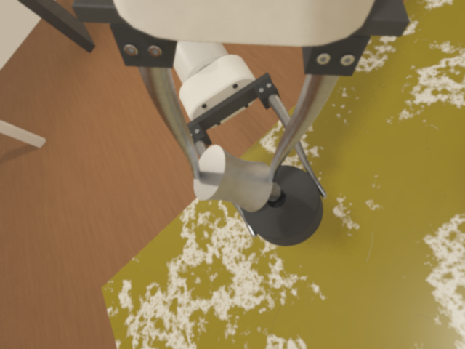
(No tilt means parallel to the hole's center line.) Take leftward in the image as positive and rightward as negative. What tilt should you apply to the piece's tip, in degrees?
31°
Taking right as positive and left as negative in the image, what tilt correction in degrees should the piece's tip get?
-31°
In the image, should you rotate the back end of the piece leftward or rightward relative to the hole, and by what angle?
Rightward, 31°
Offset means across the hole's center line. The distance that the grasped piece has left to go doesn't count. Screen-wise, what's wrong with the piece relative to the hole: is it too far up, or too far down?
It's too far up on the screen.
